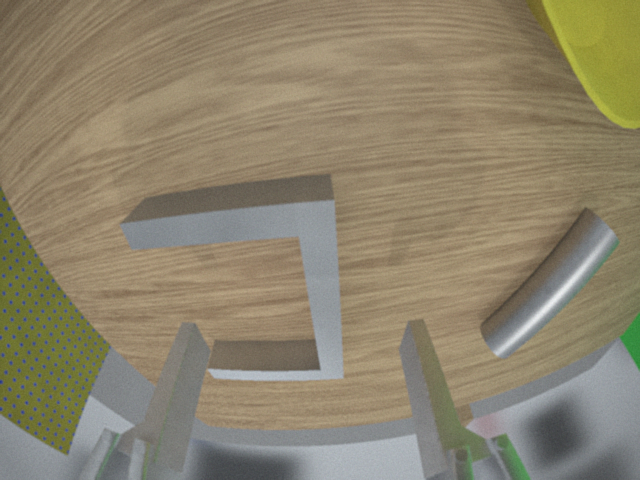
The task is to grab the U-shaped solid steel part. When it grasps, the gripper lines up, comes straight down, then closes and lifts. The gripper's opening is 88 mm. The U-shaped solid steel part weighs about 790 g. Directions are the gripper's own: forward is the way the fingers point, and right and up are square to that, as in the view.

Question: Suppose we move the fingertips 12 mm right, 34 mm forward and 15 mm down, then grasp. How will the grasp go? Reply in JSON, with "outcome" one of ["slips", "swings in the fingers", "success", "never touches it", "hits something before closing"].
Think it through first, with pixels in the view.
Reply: Open fingertips: (247, 306) and (404, 301)
Their height above the table: 10 mm
Way in: clear.
The fingers overlap it by 15 mm from their tips.
Width at the pads: 14 mm
Once gripped, the pads press on it head-on.
Weight: about 790 g
Center of mass: (279, 305), 25 mm horizontally from the middle of where it's gripped
The pads can hold that.
Answer: {"outcome": "success"}
